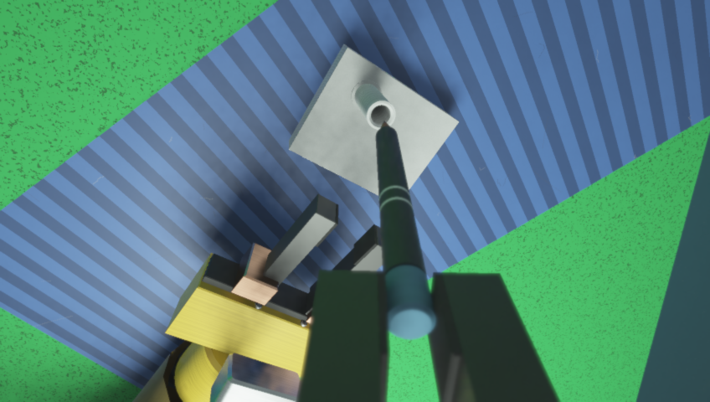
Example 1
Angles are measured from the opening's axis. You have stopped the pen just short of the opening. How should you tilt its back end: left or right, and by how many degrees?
Right, 10°
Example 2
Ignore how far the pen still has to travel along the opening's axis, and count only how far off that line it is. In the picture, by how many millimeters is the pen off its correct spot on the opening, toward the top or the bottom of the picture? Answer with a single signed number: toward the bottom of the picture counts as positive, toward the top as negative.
+1 mm
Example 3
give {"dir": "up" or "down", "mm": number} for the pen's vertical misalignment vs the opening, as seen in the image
{"dir": "down", "mm": 1}
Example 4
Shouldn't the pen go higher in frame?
Yes
